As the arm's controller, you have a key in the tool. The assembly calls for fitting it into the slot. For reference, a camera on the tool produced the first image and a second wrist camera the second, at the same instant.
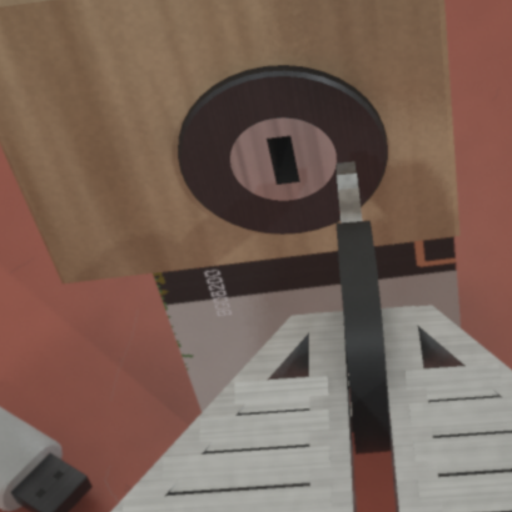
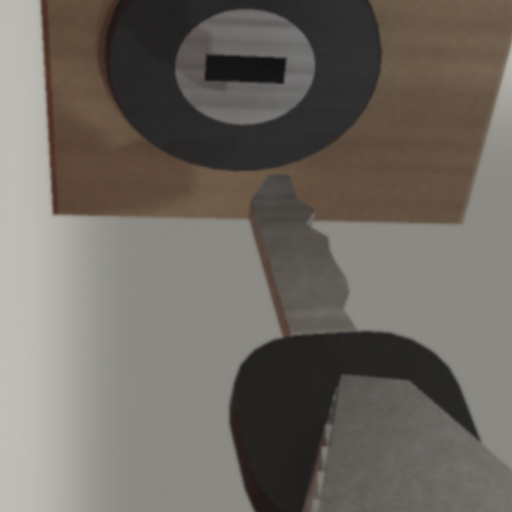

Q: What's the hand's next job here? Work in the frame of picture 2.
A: Tilt the key's back end 7.9 degrees left and 2.7 degrees toward the camera, pivoting on its tip. Turn it 3.6 degrees counterclockwise, as seen from its back end. Shift the key 1.8 mm left and 7.7 mm toward the camera. Then slide it straight in.
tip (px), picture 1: (345, 169)
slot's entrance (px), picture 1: (283, 160)
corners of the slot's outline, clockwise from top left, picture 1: (266, 138), (290, 134), (300, 181), (276, 184)
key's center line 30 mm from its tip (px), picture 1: (364, 349)
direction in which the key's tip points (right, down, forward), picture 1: [-0.05, -0.60, 0.80]
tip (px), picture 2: (277, 183)
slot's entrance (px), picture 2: (245, 68)
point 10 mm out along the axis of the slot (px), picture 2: (252, 142)
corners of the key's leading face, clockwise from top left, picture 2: (268, 175), (289, 174), (285, 191), (265, 192)
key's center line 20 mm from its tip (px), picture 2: (330, 353)
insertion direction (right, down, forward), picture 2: [-0.10, -0.76, 0.64]
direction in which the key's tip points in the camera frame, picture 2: [-0.24, -0.77, 0.59]
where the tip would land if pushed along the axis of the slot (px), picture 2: (272, 135)
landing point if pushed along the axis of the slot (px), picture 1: (343, 132)

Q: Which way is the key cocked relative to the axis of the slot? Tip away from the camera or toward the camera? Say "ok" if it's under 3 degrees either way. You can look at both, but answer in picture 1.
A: away
